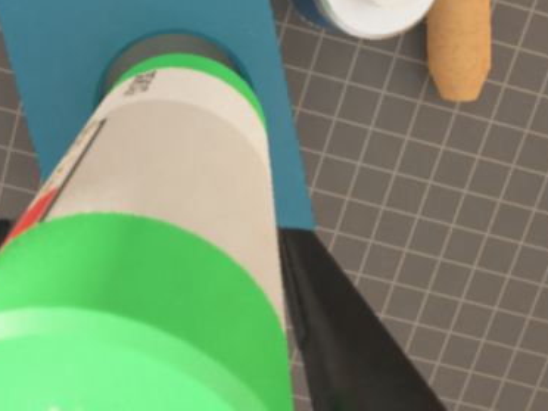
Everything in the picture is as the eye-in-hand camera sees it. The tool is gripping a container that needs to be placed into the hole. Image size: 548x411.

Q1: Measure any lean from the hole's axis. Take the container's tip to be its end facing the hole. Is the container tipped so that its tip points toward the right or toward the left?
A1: Its tip points toward the right.
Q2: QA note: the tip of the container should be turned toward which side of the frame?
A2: Left
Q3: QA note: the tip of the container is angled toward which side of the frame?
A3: Right
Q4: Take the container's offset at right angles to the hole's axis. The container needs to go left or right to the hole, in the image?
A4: Left
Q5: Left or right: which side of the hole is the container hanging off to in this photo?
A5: right
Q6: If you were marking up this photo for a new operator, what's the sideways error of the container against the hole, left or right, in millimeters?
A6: Right, 2 mm
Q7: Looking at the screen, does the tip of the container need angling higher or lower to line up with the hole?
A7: Lower
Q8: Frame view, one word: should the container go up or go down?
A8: up
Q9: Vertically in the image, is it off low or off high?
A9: Low
